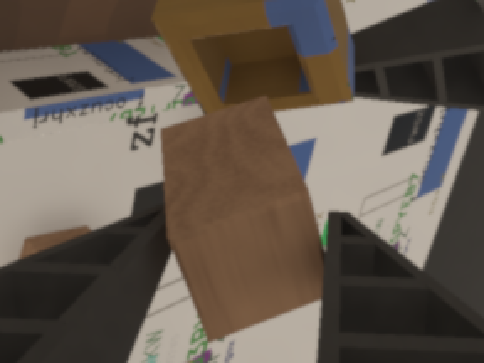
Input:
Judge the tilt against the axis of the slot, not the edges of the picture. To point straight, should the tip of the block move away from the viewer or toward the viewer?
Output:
toward
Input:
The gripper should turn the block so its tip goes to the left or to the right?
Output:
So the tip goes to the right.
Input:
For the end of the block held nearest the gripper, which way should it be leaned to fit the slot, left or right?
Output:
left
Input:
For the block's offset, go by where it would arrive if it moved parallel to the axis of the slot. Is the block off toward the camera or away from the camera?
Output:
away from the camera
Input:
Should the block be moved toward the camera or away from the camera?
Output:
toward the camera
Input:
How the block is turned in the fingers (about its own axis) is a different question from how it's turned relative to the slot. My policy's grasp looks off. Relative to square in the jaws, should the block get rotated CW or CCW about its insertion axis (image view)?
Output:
CW
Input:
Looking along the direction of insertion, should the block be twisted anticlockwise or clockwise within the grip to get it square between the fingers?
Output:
clockwise
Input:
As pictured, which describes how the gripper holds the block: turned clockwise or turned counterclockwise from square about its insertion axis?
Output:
It's held turned counterclockwise from square.
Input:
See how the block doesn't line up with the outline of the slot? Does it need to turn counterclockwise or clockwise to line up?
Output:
counterclockwise
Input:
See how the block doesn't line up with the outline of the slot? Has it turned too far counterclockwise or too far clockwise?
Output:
clockwise
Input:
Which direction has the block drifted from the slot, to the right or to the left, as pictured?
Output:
It has drifted to the left.
